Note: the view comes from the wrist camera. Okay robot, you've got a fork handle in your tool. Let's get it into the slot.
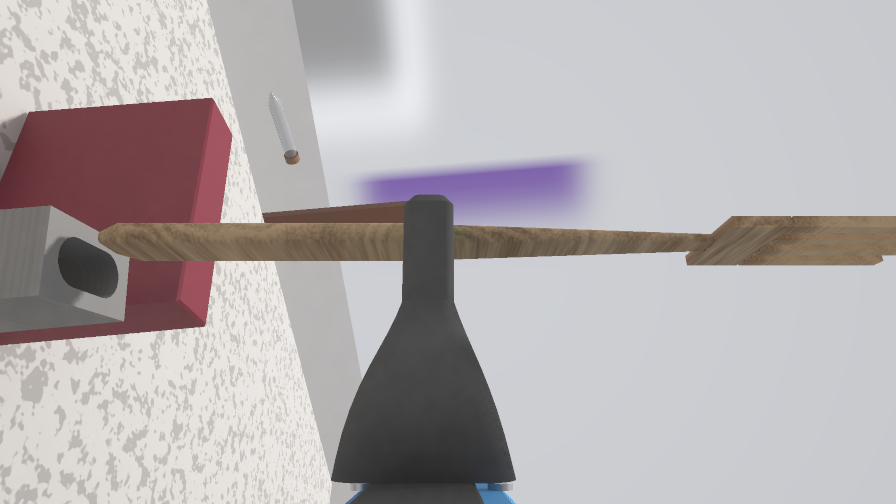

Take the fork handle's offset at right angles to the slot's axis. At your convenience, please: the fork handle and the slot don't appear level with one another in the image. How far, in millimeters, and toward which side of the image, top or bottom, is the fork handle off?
Toward the top, 4.5 mm
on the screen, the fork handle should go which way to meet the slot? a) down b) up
a
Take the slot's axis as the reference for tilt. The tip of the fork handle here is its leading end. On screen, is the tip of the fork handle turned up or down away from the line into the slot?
up
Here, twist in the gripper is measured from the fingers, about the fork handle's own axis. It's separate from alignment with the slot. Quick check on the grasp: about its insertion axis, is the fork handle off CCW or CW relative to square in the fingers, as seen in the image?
CW
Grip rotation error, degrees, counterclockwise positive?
-4°
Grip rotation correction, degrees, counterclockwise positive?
+4°
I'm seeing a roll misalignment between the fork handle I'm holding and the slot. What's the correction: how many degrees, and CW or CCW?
4° CCW
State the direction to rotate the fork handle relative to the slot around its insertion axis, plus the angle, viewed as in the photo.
counterclockwise, 4°
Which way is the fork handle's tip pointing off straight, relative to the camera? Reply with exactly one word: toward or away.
away
